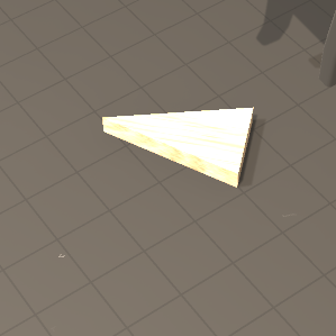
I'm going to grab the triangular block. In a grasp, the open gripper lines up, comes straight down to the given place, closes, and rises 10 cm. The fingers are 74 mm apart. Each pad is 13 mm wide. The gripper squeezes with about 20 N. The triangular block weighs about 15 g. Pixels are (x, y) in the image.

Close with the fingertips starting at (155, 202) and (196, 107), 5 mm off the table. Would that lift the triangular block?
Yes.
